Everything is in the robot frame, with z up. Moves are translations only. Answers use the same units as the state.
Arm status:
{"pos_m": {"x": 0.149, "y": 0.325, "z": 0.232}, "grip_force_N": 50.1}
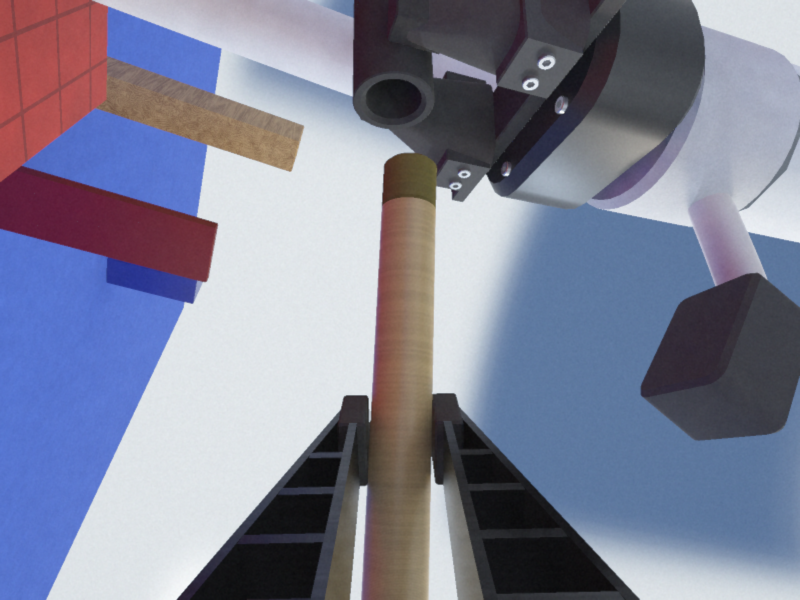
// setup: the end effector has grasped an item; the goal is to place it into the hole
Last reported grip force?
50.1 N
